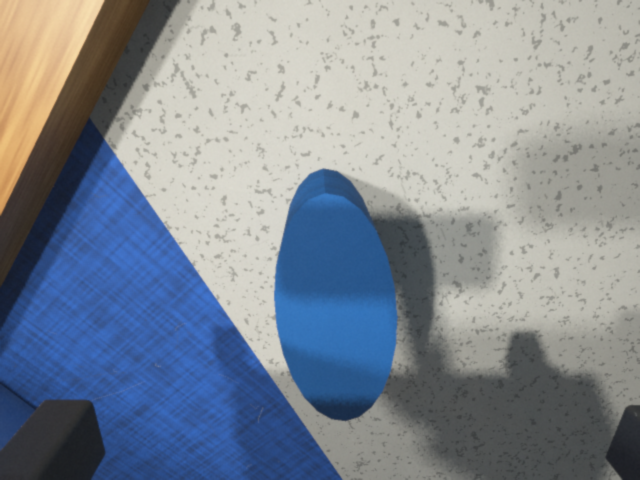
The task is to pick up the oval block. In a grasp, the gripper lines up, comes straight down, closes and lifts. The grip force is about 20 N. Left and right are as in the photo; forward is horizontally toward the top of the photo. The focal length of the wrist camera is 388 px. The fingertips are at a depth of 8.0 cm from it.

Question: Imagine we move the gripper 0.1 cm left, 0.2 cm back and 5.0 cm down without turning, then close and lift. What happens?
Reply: It's held firmly, and lifts cleanly.

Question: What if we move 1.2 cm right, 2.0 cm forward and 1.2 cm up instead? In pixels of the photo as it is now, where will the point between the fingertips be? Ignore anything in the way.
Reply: (447, 396)

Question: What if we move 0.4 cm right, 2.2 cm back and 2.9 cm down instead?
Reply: (359, 404)
